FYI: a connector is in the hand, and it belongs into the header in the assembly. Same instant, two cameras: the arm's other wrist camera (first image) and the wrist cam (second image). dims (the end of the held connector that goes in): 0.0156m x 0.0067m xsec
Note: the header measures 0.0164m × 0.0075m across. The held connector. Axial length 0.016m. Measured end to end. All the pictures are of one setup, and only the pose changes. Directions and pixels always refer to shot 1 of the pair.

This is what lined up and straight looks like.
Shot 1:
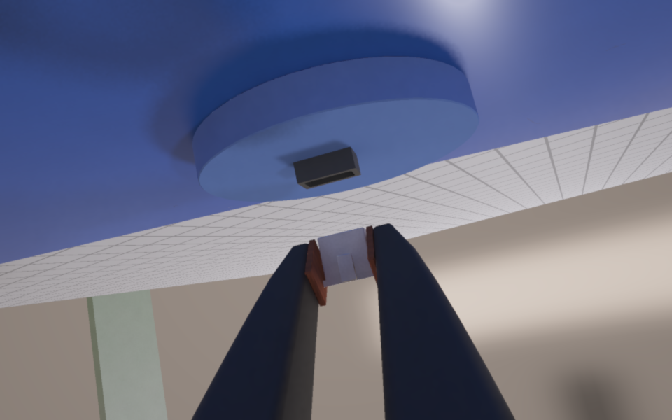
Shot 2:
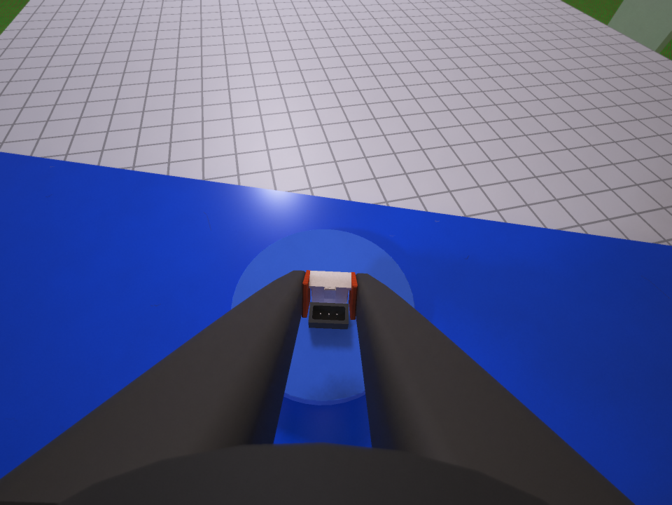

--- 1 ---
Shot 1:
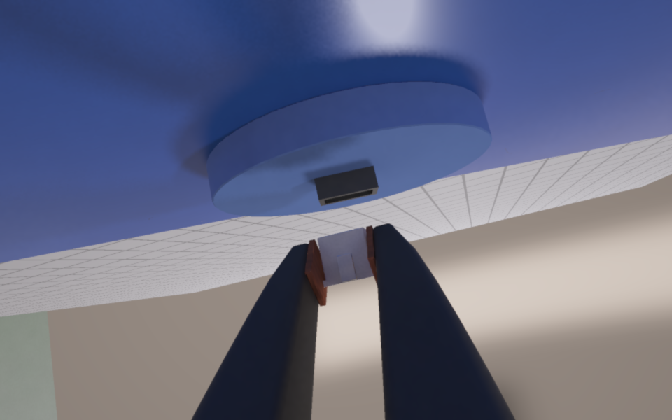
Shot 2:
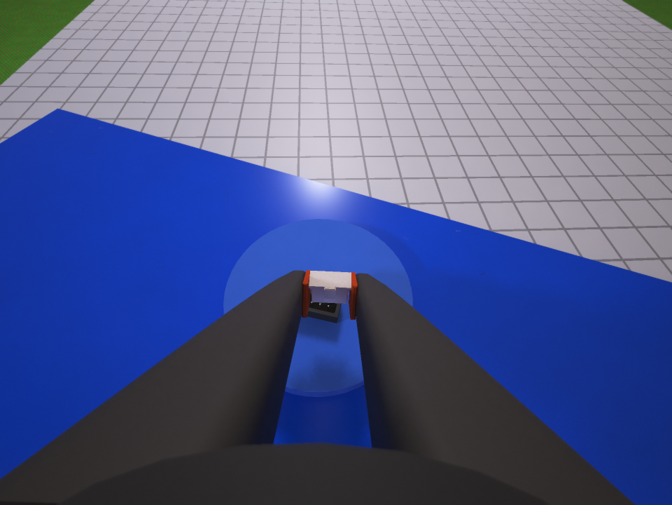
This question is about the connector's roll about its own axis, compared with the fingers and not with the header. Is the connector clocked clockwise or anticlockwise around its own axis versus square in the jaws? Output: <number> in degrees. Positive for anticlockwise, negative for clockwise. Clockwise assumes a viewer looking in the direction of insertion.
0
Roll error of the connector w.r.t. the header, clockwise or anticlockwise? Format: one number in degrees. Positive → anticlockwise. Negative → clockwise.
+11
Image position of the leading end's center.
[341, 233]
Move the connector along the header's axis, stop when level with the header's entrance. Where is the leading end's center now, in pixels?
[334, 199]

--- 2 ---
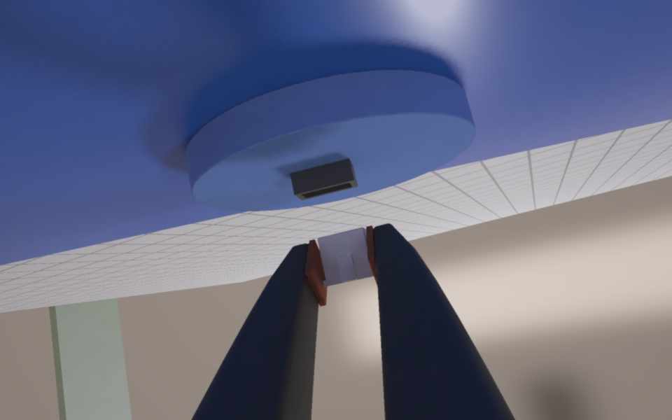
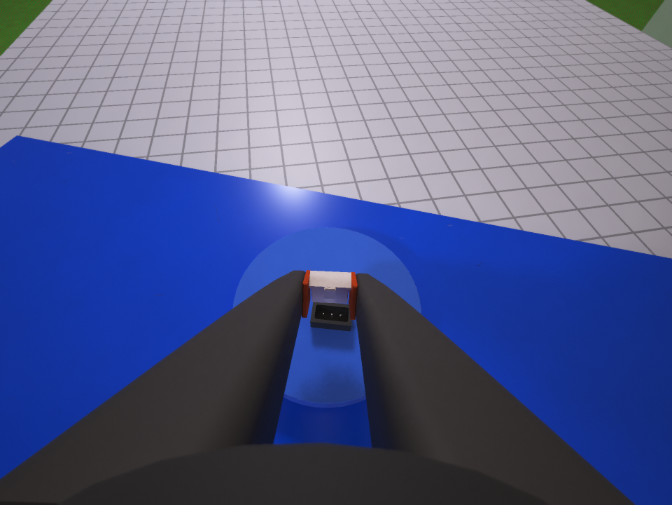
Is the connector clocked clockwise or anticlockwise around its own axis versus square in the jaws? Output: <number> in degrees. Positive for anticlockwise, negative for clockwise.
0
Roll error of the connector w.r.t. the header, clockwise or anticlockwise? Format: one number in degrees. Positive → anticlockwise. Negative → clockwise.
+4
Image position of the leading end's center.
[341, 233]
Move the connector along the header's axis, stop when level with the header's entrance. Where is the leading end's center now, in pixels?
[332, 190]

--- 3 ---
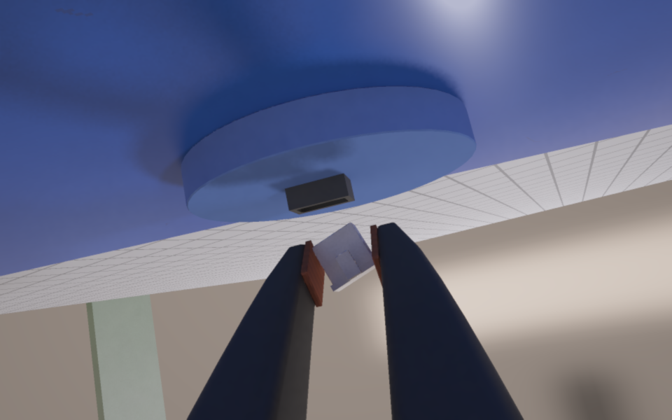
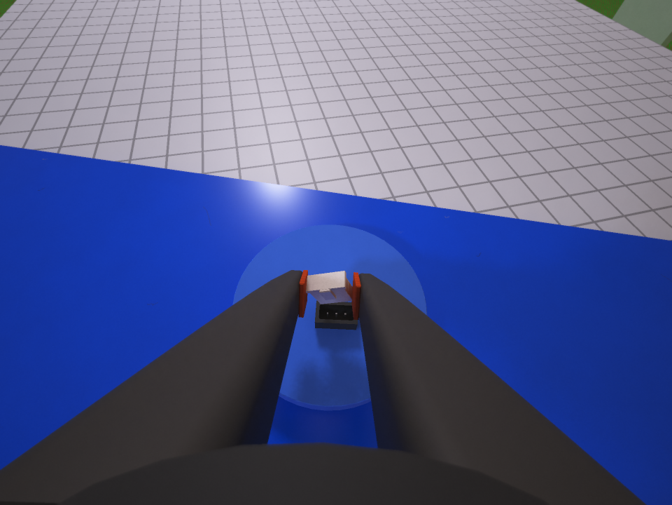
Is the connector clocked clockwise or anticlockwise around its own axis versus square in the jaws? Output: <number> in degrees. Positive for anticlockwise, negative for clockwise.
+1
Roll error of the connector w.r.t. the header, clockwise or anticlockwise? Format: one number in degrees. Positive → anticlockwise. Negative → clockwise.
0
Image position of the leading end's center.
[333, 236]
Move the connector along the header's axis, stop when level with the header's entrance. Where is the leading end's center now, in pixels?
[326, 206]

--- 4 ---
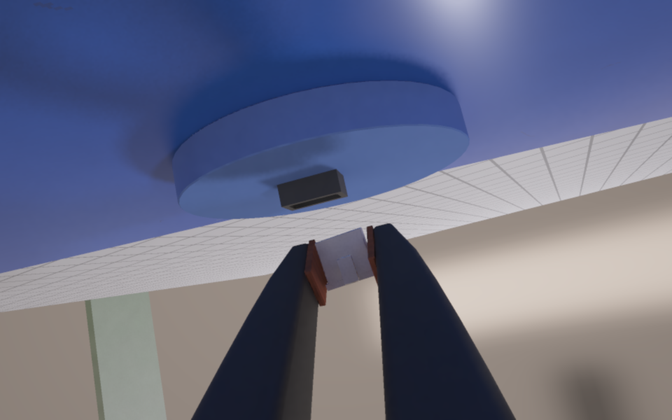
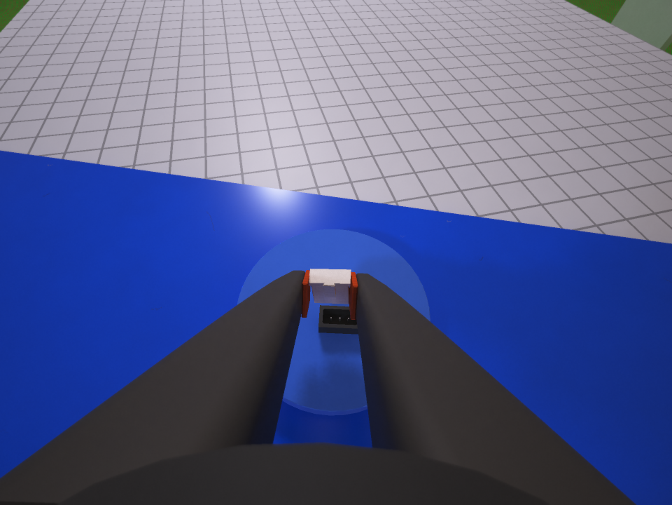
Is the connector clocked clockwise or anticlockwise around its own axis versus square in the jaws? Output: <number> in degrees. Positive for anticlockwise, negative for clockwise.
-2
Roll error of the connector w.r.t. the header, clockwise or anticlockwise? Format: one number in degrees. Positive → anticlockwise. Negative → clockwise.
-2
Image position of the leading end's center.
[338, 234]
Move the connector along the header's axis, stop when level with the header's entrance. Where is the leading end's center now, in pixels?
[330, 200]

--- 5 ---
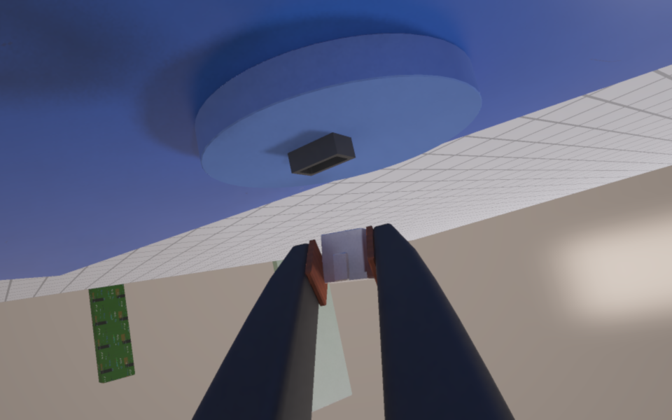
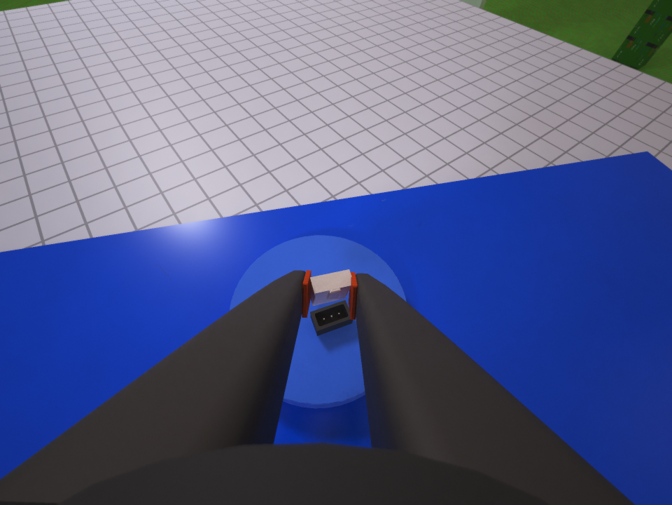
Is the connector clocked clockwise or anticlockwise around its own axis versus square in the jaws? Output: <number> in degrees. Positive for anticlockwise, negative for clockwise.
+19
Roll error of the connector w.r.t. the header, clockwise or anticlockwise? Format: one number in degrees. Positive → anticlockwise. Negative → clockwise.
-4
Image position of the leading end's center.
[345, 232]
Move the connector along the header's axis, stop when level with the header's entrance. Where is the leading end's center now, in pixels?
[330, 163]
